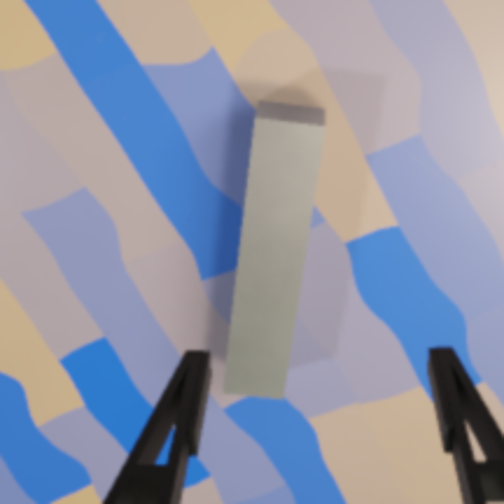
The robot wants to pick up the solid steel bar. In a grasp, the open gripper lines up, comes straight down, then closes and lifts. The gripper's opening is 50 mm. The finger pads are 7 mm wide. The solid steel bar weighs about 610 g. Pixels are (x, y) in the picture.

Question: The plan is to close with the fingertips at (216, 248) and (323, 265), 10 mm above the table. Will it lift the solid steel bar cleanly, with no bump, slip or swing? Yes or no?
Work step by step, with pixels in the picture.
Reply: Way in: clear.
The fingers overlap it by 9 mm from their tips.
Width at the pads: 29 mm
Once gripped, the pads press on it head-on.
Weight: about 610 g
Center of mass: (271, 256), 0 mm horizontally from the middle of where it's gripped
The pads can hold that.
Answer: Yes
